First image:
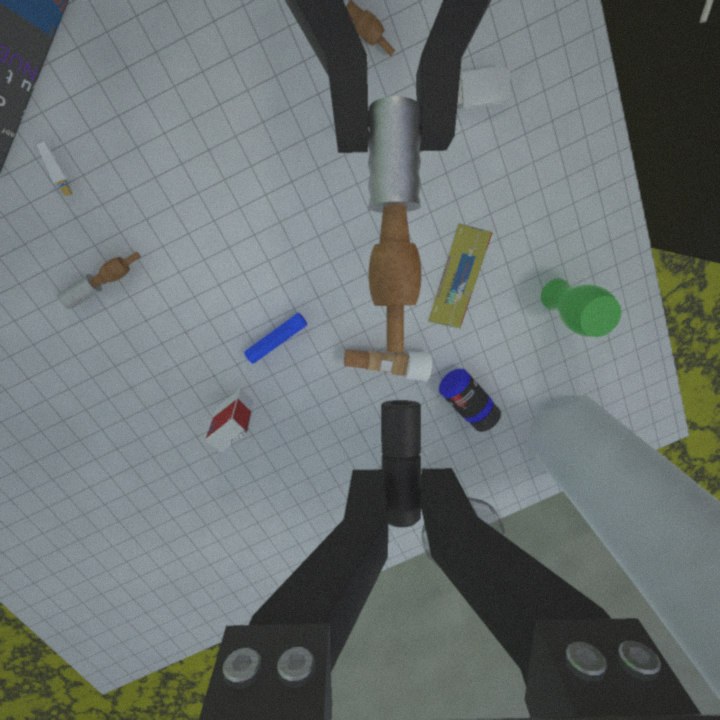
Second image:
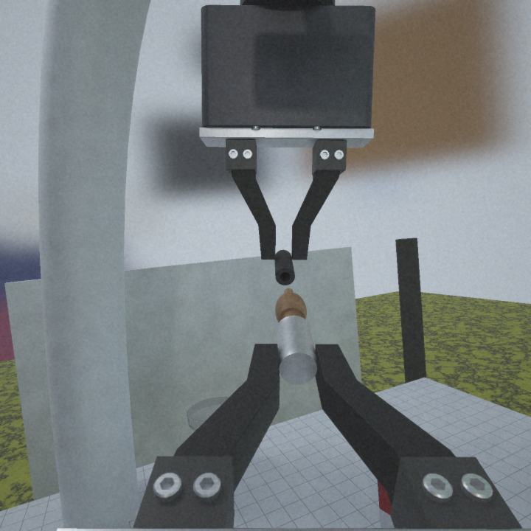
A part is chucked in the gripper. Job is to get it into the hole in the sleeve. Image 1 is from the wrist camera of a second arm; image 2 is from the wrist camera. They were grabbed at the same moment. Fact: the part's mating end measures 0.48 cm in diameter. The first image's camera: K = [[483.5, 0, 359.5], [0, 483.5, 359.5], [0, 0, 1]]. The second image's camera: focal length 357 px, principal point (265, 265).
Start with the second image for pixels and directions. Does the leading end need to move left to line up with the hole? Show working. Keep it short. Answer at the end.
Leading end at (288, 292), hole at (285, 276)
Gap along the axis ≈ 14.0 mm
Pushed straight in, it lands at (287, 281)
Its miss has a component of 1.4 px right
Scale that way ≈ 1.82 px/mm
Offset = 1.4 / 1.82 = 0.8 mm
Answer: Yes
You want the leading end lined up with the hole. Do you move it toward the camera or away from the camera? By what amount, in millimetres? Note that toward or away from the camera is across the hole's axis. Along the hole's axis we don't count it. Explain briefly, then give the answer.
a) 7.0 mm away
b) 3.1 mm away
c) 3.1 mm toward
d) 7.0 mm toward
The second image: leading end at (288, 292), hole at (285, 276)
The first image: leading end at (395, 351), hole at (400, 403)
Let g be the gap along the axis, d the offset away from the second image's camera, and s the offset to the right in the second image
s ≈ 0.8 mm
In the second image it looks 8.1 mm out along the axis: 0.37 g + 0.93 d = 8.1
In the first image it looks 14.3 mm out along the axis: 0.98 g + 0.18 d - 0.04 s = 14.3
Solving: g = 14.1 mm, d = 3.1 mm
Answer: c
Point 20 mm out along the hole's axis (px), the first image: (400, 330)
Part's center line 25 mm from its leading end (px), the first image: (394, 259)
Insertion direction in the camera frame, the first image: [0.01, 1.00, 0.09]
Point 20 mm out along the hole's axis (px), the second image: (286, 291)
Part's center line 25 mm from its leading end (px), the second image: (291, 314)
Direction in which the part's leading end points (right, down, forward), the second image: [0.01, -0.34, 0.94]
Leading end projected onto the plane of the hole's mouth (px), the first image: (395, 401)
